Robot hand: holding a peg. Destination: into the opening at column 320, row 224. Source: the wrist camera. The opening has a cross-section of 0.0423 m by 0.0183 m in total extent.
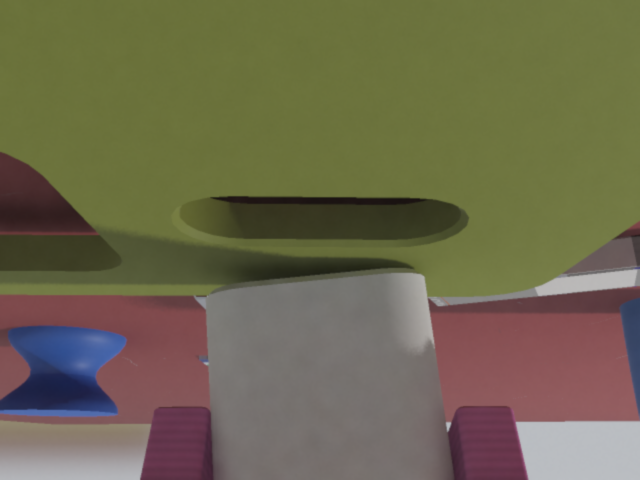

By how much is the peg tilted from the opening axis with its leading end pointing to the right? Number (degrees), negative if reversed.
-6
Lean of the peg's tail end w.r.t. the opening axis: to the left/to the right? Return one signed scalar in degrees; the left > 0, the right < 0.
-6
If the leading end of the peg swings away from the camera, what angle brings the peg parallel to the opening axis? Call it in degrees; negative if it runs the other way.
4
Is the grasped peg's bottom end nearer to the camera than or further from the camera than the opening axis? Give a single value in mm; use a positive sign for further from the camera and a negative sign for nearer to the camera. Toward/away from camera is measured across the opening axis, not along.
25.0
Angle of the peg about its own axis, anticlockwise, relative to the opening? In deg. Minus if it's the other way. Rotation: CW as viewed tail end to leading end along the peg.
3
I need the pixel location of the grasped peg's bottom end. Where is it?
[314, 283]
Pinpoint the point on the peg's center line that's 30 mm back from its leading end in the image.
[330, 450]
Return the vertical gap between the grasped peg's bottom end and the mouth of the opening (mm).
2.2 mm
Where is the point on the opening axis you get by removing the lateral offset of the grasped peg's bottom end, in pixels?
[320, 238]
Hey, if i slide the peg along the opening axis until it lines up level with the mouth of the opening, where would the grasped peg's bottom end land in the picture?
[314, 272]
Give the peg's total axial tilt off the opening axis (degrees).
7 degrees
